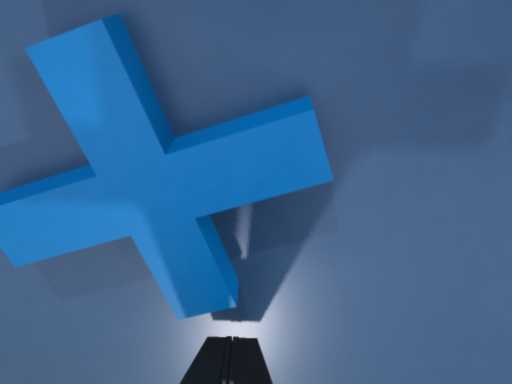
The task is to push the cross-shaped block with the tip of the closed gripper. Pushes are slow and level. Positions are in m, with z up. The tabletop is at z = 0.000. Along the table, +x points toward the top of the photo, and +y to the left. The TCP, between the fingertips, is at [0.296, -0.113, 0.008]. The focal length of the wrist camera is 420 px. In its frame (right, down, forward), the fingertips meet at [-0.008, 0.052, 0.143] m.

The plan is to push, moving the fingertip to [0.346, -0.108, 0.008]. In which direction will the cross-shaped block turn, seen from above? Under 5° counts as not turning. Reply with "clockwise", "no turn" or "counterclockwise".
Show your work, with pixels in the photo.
The push goes from [232, 346] to [209, 221].
In the photo, it goes mostly up.
The center of mass is at [152, 187].
The push's line passes right of the center of mass.
Pushing up, right of the center of mass, turns it counterclockwise.
Answer: counterclockwise

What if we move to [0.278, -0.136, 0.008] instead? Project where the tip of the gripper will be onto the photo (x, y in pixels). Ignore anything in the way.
[299, 382]

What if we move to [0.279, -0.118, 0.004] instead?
[248, 370]
